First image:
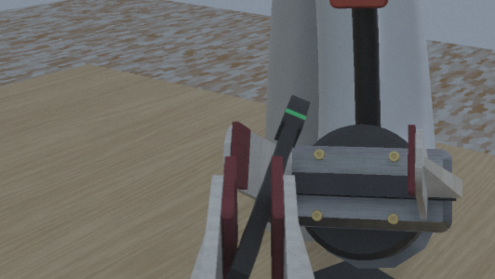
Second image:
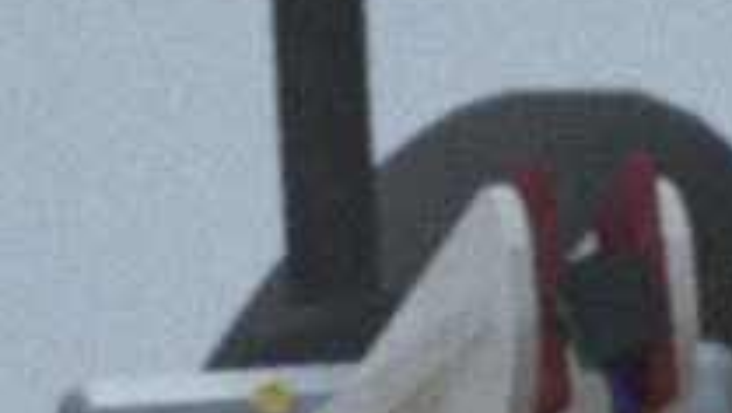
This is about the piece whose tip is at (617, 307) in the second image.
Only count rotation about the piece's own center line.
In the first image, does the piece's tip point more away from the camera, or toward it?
Away
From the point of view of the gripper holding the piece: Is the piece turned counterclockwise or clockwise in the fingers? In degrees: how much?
20.8 degrees clockwise
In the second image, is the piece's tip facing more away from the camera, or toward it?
Toward
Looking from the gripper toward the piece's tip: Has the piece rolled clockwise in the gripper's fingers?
Yes
